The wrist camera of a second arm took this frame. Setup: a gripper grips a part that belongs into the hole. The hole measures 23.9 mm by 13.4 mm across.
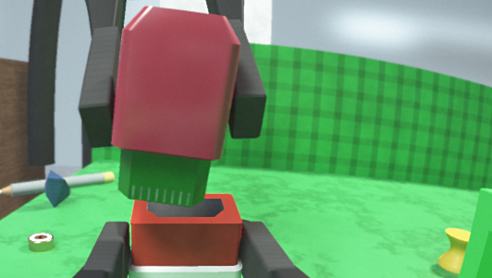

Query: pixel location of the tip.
(161, 193)
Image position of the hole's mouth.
(185, 207)
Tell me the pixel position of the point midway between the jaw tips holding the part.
(173, 122)
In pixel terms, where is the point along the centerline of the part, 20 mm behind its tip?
(170, 121)
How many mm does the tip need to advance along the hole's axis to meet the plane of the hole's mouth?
9.8 mm
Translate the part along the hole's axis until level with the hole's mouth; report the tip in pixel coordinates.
(161, 225)
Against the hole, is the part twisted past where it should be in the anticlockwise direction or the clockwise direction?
clockwise
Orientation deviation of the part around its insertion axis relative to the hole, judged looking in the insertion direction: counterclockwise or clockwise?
clockwise
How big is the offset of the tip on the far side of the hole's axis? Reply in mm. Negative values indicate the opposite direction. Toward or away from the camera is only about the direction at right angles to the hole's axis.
-12.5
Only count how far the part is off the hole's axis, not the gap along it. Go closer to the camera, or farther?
Farther.
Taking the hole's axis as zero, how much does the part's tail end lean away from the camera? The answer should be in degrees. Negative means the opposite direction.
-0.3
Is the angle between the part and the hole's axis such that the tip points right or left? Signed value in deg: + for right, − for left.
-7.2
